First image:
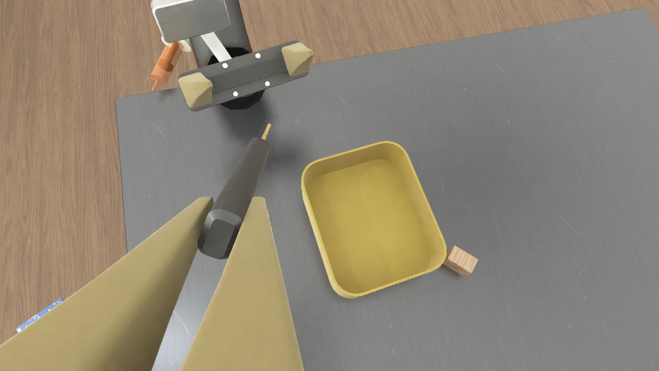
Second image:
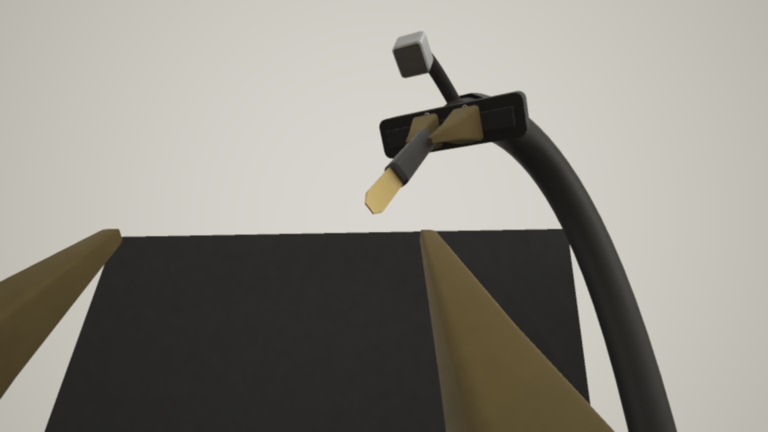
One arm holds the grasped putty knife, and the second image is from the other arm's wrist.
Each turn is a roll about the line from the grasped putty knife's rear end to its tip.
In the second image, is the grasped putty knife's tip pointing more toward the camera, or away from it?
Toward

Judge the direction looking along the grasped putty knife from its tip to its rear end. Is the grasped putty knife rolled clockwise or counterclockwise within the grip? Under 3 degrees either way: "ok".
Counterclockwise
